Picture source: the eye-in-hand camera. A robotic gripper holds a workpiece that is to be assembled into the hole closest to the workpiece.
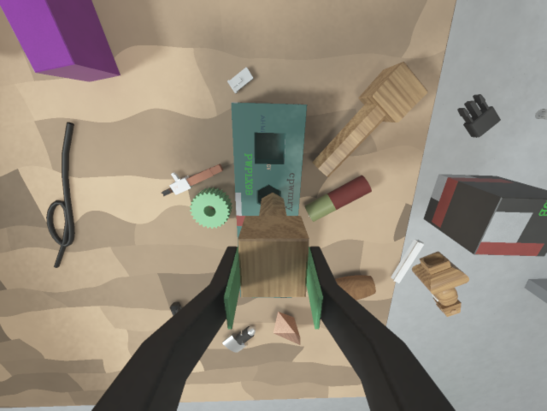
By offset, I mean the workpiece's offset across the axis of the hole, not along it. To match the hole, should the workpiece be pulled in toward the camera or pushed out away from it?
Pulled in
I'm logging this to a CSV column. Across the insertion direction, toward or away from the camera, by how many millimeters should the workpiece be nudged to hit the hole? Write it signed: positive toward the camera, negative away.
4
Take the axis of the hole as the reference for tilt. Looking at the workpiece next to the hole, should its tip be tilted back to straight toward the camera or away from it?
Its tip should be tilted back toward the camera.
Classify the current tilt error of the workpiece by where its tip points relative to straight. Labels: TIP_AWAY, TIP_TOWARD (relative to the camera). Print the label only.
TIP_AWAY
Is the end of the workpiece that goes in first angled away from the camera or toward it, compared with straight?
away
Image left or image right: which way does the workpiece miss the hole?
Image right
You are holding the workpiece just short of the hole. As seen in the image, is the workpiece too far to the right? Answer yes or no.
Yes
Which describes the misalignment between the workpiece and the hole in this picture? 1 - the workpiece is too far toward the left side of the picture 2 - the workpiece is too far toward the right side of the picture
2
